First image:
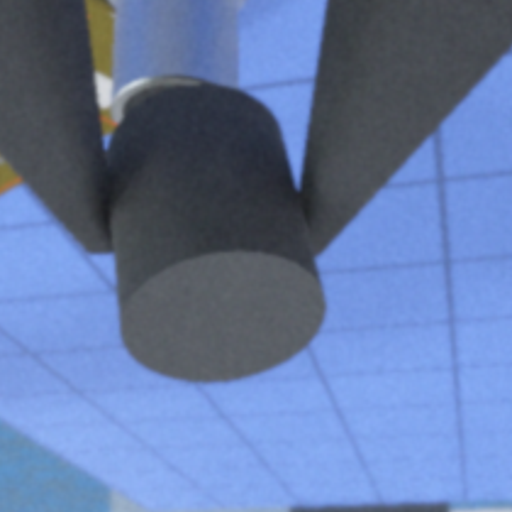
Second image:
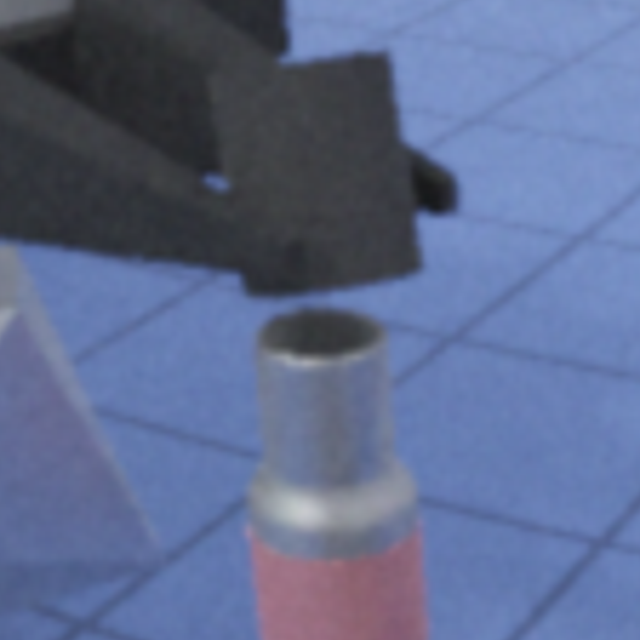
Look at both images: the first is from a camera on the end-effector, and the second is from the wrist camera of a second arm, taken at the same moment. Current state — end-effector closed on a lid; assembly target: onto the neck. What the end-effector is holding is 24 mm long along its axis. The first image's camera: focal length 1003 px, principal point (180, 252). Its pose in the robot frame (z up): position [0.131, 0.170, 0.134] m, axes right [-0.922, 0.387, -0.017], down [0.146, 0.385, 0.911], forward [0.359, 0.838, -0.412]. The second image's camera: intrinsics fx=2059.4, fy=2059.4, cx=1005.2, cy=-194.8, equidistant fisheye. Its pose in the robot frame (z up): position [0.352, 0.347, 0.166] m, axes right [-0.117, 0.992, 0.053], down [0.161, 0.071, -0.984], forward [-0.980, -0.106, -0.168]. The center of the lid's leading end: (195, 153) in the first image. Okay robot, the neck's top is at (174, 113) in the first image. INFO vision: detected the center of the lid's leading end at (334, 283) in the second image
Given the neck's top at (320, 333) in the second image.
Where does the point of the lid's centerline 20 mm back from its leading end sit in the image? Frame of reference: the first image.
(218, 292)
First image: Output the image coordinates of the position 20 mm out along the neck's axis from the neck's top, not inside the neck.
(171, 278)
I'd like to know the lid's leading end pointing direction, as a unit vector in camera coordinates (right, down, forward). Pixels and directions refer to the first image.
[-0.10, -0.74, 0.67]
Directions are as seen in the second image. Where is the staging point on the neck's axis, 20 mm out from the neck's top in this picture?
(310, 155)
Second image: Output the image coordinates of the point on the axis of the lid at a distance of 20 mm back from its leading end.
(304, 95)
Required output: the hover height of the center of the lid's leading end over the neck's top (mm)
5.0 mm
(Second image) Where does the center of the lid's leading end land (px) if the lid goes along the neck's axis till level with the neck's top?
(337, 326)
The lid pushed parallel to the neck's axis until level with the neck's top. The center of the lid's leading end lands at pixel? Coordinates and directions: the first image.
(195, 114)
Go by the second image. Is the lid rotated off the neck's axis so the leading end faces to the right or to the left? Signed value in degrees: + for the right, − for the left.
6
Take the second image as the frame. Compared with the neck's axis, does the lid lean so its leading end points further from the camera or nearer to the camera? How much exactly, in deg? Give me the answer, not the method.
Nearer, 18°
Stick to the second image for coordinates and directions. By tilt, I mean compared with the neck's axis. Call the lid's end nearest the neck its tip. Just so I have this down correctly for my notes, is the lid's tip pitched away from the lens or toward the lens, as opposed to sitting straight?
Toward
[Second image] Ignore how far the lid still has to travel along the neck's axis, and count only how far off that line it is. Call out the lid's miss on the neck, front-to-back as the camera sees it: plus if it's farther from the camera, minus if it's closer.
+1.5 mm
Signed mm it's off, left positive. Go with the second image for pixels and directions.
-1.8 mm
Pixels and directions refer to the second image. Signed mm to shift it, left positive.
1.8 mm
